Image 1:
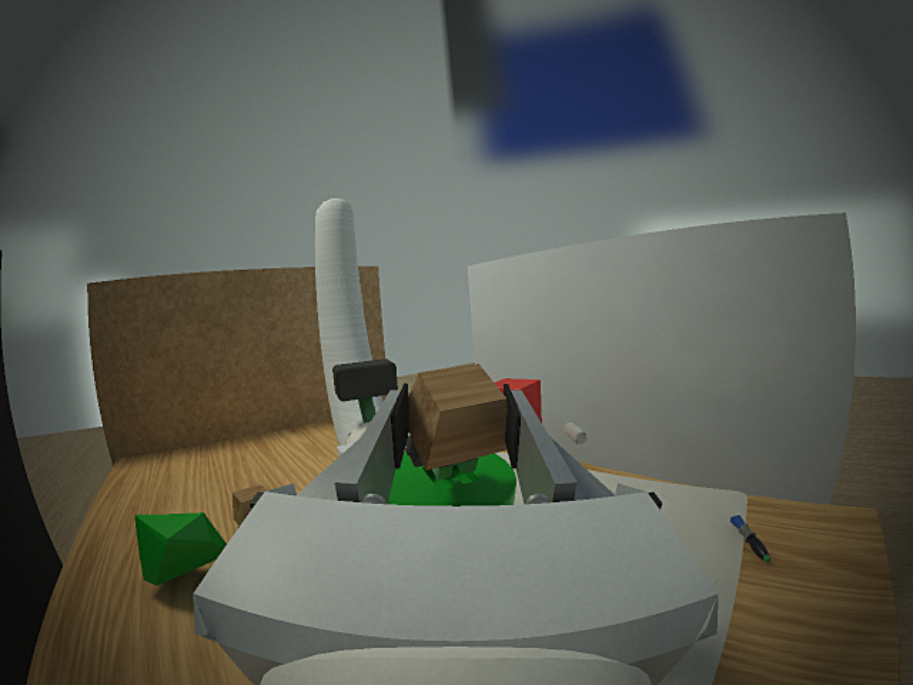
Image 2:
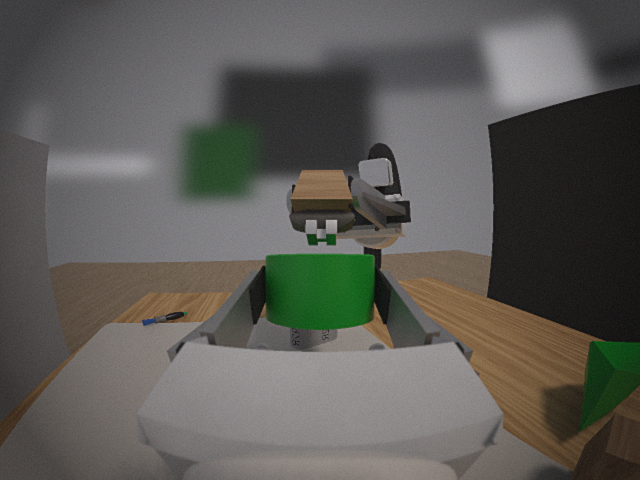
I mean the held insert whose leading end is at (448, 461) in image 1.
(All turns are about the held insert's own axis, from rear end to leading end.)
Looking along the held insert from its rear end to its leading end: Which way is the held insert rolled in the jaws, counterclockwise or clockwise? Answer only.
Counterclockwise

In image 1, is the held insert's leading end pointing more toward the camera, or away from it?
Away
